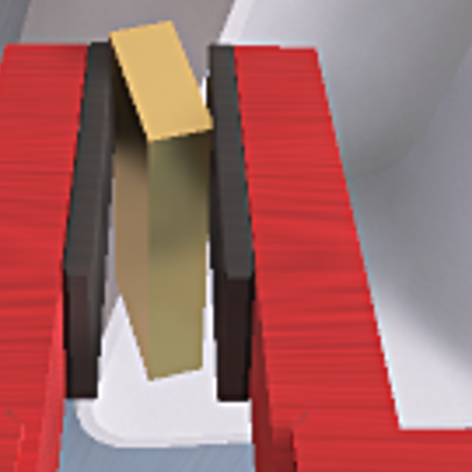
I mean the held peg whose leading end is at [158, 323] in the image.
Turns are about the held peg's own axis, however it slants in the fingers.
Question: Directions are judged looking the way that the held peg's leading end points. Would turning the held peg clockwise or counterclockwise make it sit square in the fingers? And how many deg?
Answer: 16° clockwise
